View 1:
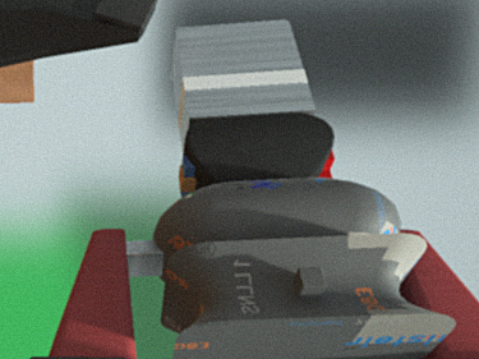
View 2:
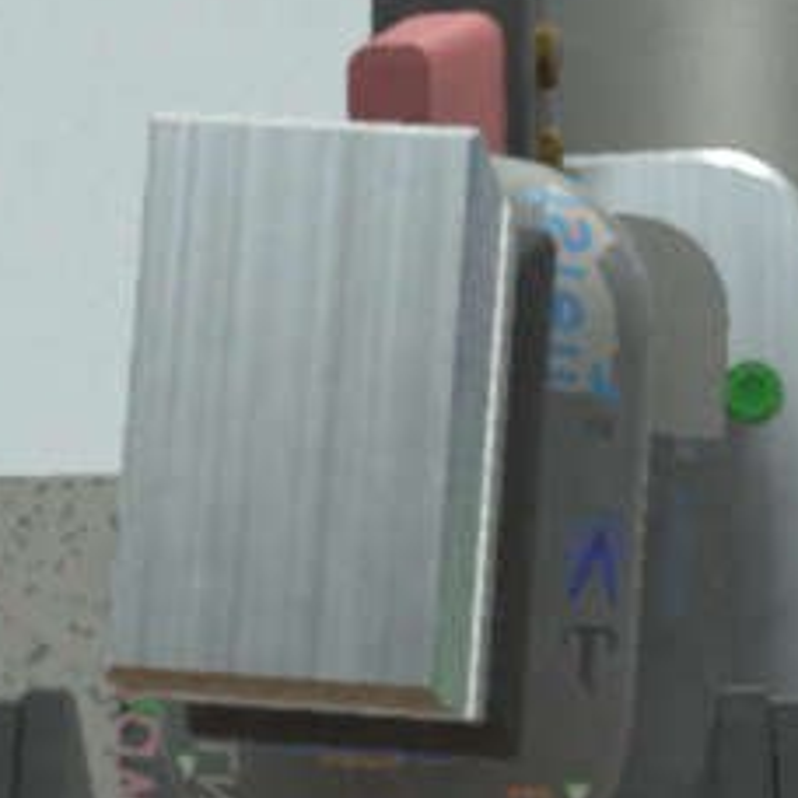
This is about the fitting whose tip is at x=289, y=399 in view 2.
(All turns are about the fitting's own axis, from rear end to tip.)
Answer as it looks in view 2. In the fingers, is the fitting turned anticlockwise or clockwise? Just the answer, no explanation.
Clockwise

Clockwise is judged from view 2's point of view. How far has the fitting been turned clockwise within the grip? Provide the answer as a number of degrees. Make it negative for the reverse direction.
5.4

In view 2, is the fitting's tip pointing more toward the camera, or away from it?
Toward
